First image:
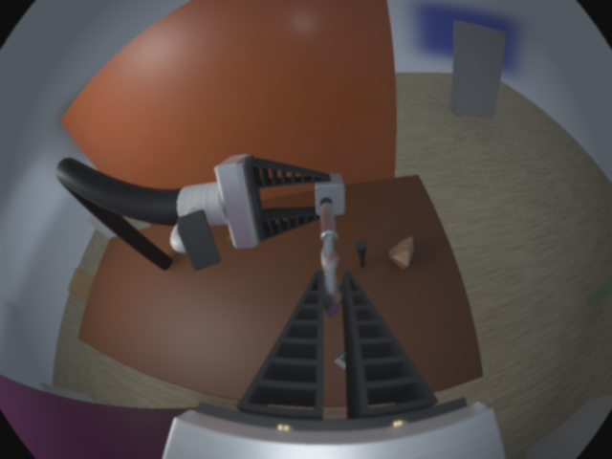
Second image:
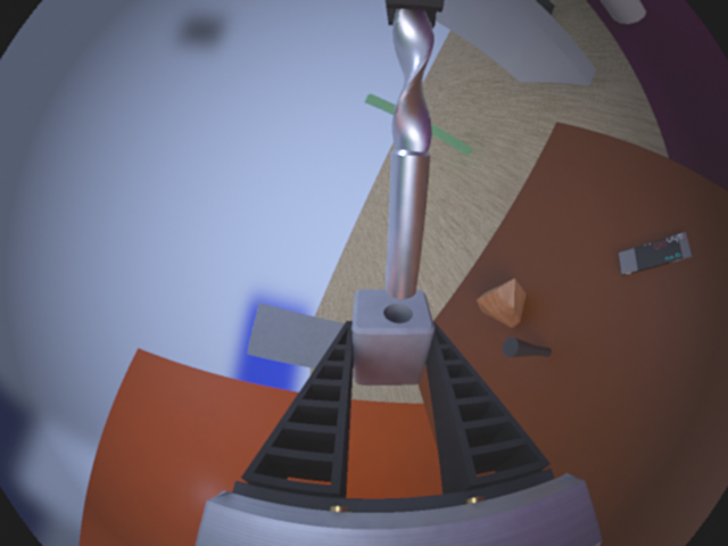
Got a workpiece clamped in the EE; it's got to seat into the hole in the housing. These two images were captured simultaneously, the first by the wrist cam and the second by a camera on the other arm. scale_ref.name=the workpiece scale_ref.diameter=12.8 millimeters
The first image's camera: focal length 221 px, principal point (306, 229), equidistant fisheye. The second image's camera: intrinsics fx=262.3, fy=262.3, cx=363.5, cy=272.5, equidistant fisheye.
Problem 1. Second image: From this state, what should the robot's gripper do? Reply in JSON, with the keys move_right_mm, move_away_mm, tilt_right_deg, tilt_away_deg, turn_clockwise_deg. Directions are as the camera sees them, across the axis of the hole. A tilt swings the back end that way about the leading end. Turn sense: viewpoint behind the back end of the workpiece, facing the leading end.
{"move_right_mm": 0.0, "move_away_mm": 0.0, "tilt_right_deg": 0, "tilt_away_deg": 0, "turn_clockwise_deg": 0}
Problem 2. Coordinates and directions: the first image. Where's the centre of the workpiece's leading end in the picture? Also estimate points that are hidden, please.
(326, 207)
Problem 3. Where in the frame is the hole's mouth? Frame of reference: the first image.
(326, 203)
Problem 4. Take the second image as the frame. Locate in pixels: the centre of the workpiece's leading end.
(400, 291)
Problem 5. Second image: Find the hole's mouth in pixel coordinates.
(398, 313)
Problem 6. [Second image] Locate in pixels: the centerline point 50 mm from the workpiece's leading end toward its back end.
(410, 167)
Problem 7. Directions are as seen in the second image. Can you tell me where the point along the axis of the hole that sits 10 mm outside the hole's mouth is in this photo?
(400, 295)
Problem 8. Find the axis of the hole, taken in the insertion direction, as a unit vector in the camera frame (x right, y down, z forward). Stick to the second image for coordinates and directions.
[0.00, 0.84, 0.55]
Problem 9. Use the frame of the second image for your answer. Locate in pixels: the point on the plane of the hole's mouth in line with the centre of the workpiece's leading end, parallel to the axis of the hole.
(398, 313)
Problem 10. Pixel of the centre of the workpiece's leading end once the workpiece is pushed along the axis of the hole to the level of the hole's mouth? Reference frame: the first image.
(326, 203)
